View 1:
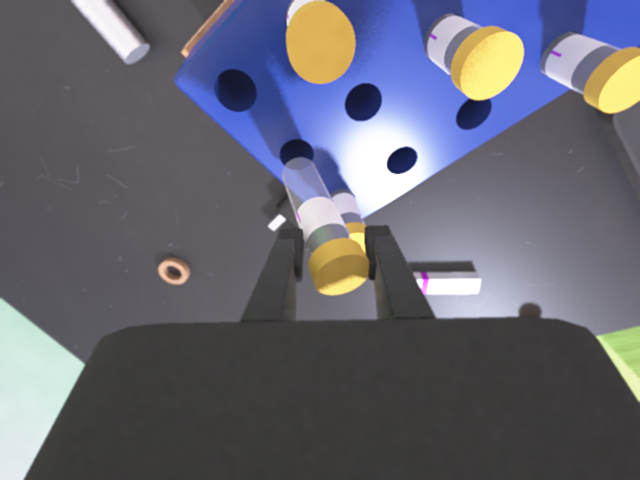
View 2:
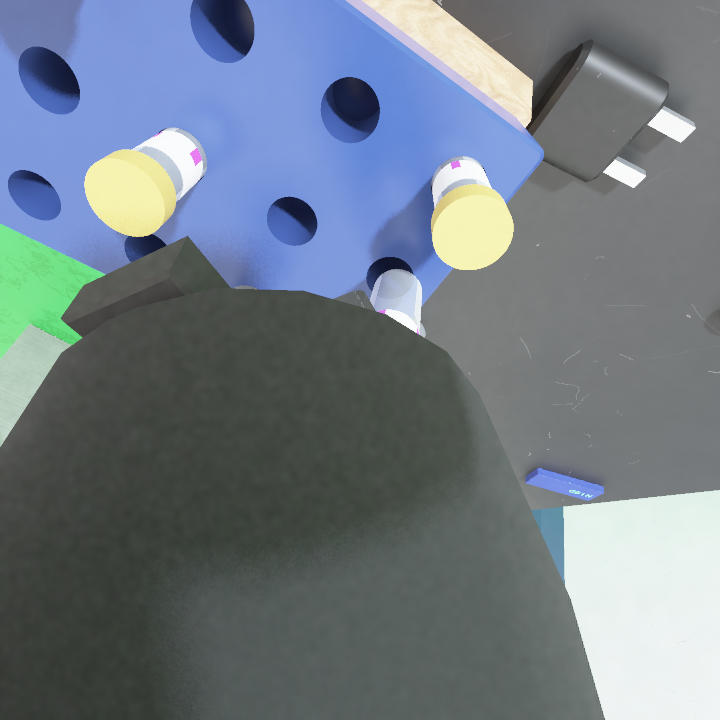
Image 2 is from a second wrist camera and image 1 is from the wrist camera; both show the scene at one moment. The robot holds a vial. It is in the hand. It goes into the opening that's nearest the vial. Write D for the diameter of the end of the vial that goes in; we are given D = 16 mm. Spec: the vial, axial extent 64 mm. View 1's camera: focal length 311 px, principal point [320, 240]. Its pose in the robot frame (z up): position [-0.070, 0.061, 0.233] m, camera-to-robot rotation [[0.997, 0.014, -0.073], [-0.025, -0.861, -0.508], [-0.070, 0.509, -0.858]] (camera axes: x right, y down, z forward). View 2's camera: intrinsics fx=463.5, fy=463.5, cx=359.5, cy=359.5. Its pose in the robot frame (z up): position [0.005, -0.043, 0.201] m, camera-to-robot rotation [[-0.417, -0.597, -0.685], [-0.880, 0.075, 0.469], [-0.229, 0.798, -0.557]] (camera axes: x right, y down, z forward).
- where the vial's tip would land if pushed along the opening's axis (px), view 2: [398, 276]
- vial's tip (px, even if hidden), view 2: [397, 291]
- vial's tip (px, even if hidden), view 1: [298, 172]
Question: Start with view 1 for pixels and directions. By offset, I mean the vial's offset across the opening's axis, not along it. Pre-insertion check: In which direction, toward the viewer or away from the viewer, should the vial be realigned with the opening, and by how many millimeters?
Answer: Toward the viewer, 3 mm
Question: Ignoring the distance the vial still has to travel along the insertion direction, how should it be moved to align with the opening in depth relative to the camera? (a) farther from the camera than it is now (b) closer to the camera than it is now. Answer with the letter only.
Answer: b
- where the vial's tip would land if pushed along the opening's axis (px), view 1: [297, 160]
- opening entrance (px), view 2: [389, 278]
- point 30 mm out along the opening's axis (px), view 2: [387, 328]
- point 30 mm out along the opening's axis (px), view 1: [302, 192]
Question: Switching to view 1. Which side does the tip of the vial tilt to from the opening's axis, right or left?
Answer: left
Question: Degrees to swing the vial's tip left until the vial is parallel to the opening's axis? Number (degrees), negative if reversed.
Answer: -9
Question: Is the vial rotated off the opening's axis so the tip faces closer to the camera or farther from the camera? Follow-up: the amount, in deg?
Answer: 0°
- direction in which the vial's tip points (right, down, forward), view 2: [0.14, -0.52, 0.84]
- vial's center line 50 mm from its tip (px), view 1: [330, 246]
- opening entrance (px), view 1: [296, 155]
